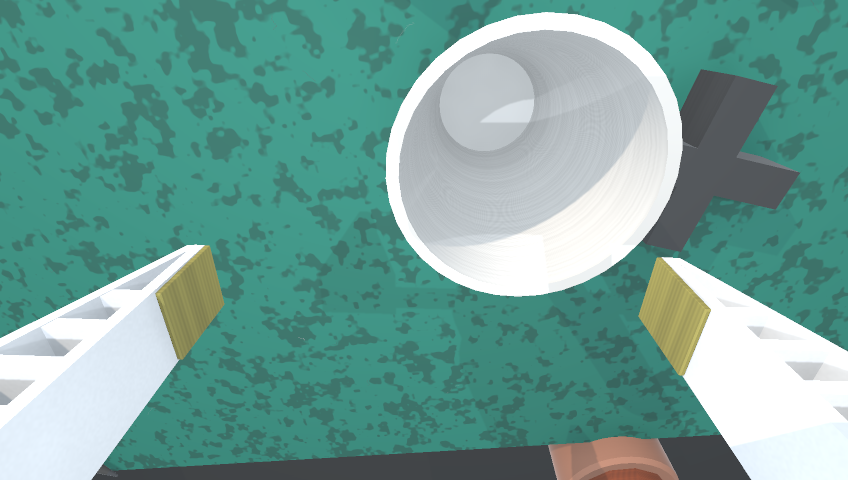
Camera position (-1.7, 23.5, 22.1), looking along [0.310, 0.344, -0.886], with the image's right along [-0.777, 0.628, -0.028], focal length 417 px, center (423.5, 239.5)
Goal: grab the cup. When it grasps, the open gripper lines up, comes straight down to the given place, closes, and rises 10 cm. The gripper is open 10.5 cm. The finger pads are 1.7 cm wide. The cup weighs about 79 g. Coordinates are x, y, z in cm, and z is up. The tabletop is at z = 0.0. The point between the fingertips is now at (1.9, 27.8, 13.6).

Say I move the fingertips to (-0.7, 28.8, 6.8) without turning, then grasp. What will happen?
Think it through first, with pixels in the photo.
Open fingertips: (364, 160) and (643, 167)
Their height above the table: 6.8 cm
Way in: clear.
The fingers overlap it by 4.6 cm from their tips.
Width at the pads: 7.3 cm
Once gripped, the pads press on it head-on.
Weight: about 79 g
Center of mass: (500, 127), 1.1 cm horizontally from the middle of where it's gripped
The pads can hold that.
Answer: It's held firmly, and lifts cleanly.

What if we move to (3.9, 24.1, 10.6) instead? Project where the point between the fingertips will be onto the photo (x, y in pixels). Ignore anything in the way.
(299, 176)

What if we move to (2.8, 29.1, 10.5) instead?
(432, 269)

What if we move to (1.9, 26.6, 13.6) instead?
(396, 245)

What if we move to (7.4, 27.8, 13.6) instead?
(280, 380)

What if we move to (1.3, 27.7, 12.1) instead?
(447, 236)

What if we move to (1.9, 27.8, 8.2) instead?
(432, 199)

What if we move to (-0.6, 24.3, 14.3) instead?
(414, 104)

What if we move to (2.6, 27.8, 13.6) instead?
(407, 296)
